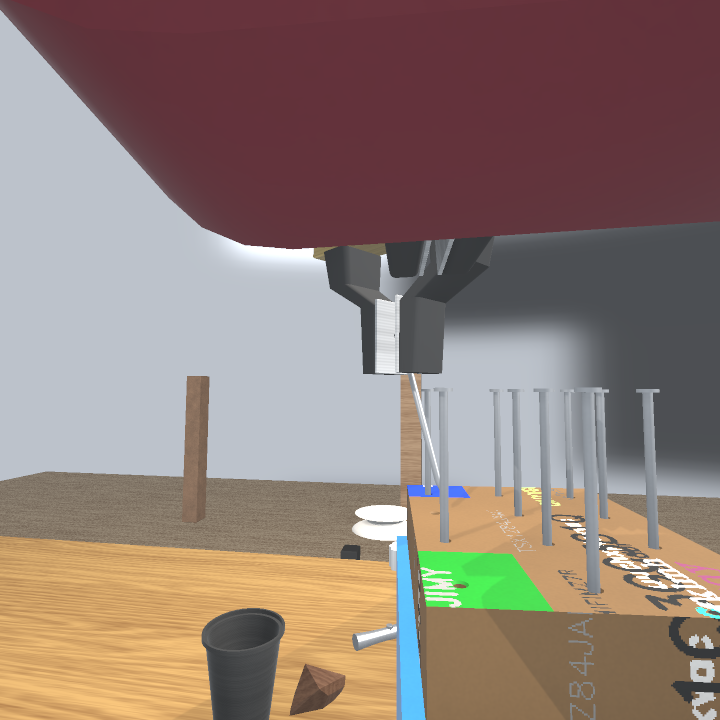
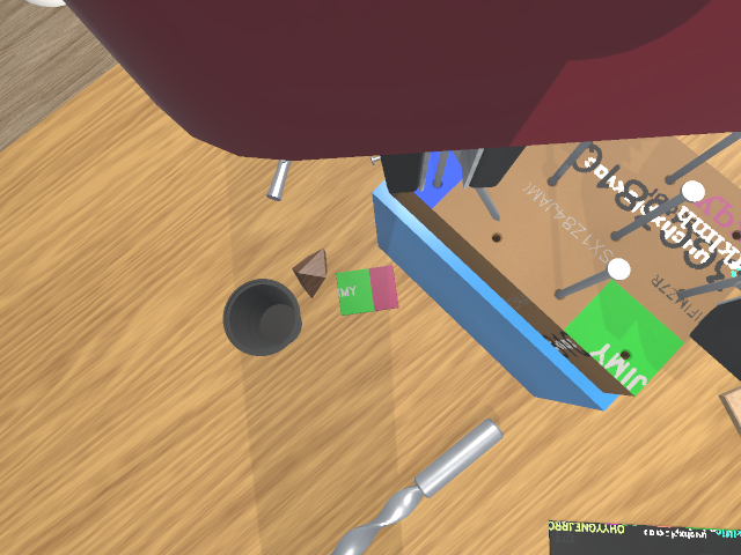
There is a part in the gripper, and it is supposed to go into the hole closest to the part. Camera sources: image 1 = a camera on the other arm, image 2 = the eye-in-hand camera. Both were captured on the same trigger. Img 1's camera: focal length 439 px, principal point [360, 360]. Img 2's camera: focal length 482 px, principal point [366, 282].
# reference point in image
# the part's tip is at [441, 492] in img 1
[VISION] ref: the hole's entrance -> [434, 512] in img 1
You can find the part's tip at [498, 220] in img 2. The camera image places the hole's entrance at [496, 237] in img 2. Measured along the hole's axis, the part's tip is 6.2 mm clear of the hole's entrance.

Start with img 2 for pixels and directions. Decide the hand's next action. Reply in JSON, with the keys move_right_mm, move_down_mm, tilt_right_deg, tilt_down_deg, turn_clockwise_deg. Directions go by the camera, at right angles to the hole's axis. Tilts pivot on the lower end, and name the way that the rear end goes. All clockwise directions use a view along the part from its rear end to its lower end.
{"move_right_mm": 0.4, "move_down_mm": 3.9, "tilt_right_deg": 24, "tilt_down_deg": 6, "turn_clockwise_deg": 0}
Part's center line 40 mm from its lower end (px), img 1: [413, 385]
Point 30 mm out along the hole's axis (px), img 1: [434, 421]
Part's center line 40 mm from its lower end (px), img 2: [463, 161]
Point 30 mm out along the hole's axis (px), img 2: [520, 208]
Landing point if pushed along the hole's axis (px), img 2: [494, 226]
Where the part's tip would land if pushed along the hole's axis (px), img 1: [441, 510]
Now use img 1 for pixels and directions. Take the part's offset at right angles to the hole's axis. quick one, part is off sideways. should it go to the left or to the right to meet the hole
to the left
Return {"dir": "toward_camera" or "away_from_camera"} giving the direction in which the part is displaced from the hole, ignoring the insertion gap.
{"dir": "away_from_camera"}
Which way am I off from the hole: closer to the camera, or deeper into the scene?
Deeper into the scene.
